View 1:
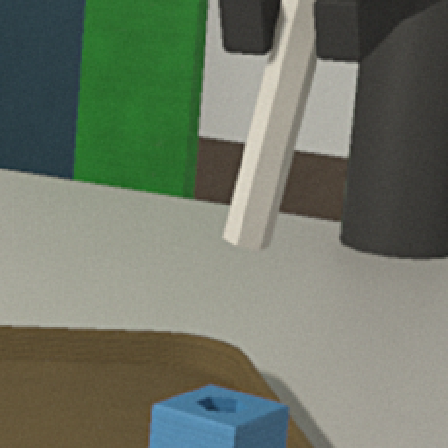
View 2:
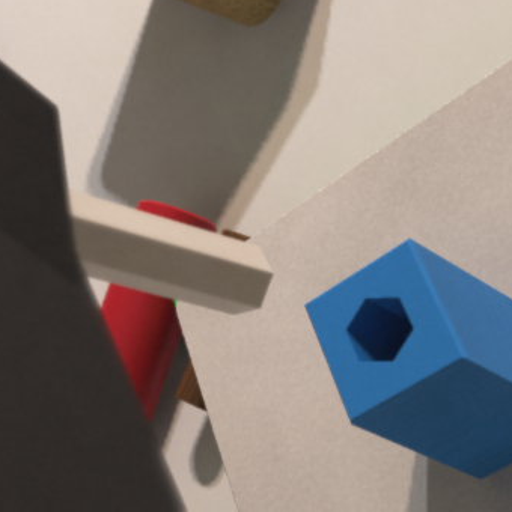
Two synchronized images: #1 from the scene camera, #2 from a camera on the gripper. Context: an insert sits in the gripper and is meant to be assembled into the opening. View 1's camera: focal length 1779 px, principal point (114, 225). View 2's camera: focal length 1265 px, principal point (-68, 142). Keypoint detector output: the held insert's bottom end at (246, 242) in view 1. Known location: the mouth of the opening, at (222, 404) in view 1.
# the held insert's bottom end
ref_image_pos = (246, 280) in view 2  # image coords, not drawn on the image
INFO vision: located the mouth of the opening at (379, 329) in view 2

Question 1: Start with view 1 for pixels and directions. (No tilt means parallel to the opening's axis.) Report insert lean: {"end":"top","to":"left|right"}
{"end":"top","to":"right"}

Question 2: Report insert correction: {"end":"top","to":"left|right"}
{"end":"top","to":"left"}

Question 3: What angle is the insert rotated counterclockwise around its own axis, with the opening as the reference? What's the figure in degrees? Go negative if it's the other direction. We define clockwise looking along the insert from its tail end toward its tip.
7

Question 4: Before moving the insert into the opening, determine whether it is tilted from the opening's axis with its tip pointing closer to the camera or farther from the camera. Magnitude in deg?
Farther, 5°

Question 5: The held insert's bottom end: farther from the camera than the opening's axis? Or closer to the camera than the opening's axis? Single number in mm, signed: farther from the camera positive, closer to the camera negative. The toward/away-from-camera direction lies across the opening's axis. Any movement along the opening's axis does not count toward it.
3.0

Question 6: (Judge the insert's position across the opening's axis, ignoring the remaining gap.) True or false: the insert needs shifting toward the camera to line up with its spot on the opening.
True
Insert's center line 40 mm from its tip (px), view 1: (300, 28)
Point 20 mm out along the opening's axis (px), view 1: (231, 298)
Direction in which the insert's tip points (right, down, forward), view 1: [-0.21, 0.93, 0.30]
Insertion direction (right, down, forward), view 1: [-0.07, 0.98, 0.21]
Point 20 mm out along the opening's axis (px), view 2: (287, 282)
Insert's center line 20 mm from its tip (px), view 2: (111, 242)
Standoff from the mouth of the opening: 29.9 mm
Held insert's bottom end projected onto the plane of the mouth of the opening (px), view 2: (388, 351)
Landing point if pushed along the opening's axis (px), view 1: (232, 400)
